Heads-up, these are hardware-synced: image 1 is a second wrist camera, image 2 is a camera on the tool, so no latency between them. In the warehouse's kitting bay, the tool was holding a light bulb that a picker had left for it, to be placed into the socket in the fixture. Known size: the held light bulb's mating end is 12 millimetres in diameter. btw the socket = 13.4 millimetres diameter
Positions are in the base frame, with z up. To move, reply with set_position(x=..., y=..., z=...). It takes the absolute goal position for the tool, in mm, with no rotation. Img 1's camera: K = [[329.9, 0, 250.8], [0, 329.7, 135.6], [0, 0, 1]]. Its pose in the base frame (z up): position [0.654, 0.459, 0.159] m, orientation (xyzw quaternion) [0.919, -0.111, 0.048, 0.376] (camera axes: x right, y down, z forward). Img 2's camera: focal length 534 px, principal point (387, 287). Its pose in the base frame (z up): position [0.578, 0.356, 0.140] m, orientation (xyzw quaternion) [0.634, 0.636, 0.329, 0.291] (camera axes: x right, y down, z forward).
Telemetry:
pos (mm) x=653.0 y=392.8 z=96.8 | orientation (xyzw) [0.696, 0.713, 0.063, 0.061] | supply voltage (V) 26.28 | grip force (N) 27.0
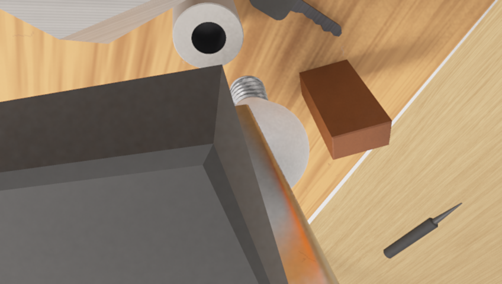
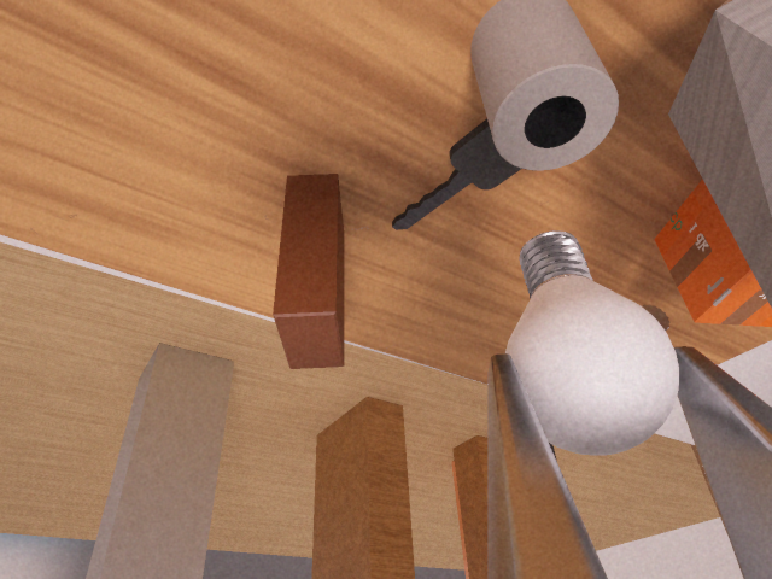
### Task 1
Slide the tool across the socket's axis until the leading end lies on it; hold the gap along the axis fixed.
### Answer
set_position(x=644.0, y=398.7, z=96.8)
